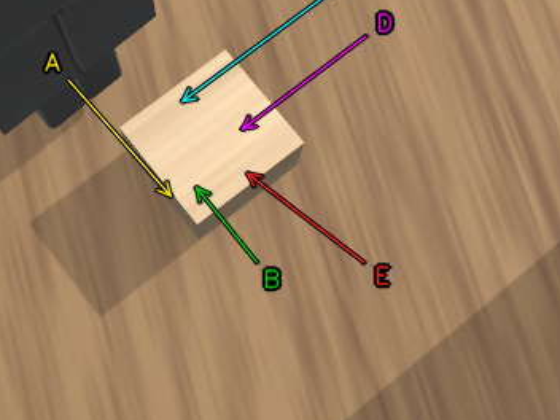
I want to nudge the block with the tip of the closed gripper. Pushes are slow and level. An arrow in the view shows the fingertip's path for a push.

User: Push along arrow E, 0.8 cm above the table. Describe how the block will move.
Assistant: It slides along with almost no turn.
